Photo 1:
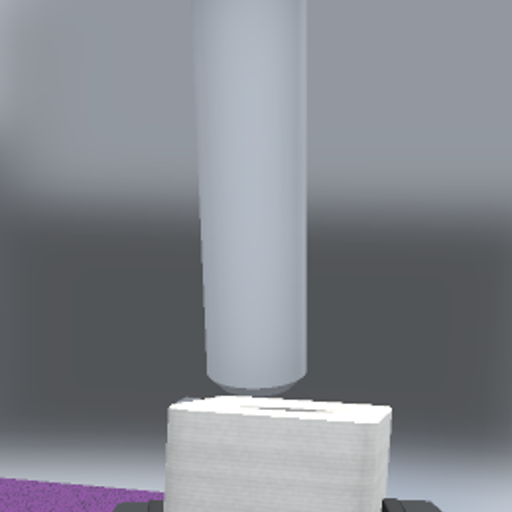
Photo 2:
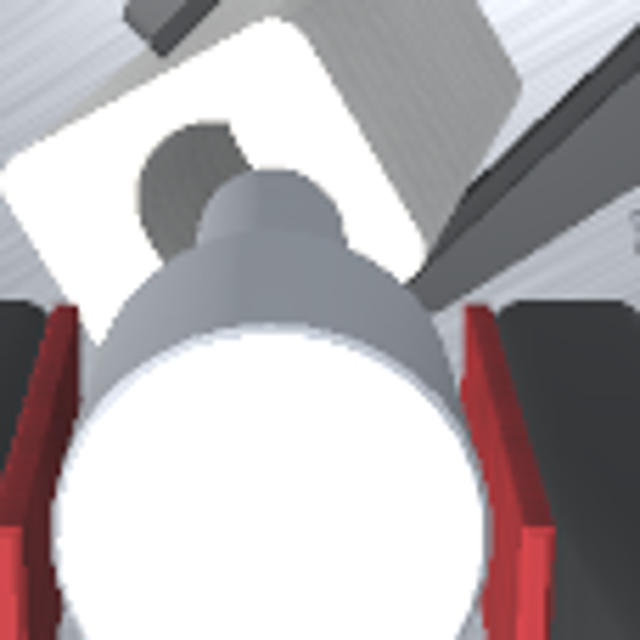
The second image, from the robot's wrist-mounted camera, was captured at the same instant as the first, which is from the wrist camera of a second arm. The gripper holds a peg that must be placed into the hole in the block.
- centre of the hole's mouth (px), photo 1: [287, 406]
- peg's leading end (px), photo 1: [256, 383]
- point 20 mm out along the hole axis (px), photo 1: [295, 262]
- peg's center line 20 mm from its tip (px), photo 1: [253, 236]
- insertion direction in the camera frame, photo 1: [-0.05, 1.00, 0.08]
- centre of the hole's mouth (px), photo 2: [220, 211]
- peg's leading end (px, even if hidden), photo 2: [271, 236]
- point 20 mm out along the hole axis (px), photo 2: [146, 297]
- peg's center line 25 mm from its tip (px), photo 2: [271, 308]
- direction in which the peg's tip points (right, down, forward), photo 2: [0.00, -0.23, 0.97]
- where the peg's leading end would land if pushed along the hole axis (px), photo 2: [281, 223]
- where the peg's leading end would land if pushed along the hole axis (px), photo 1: [255, 406]
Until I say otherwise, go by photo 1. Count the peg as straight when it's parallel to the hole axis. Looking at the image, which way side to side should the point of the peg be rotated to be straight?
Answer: Left
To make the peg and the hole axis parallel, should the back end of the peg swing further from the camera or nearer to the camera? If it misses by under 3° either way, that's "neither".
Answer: further
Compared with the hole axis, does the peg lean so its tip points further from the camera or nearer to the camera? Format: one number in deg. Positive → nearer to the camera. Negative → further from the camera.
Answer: -19
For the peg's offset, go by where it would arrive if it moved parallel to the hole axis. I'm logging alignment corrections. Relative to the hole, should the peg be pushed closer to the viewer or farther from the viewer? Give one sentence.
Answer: It should be pushed farther from the viewer.
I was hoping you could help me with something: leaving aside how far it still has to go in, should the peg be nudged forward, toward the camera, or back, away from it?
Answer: back
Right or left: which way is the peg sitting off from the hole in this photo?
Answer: left
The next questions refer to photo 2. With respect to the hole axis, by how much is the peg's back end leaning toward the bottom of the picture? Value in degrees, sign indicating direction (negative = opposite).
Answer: -9
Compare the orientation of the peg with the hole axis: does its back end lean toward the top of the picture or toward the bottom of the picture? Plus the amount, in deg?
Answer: 9° up
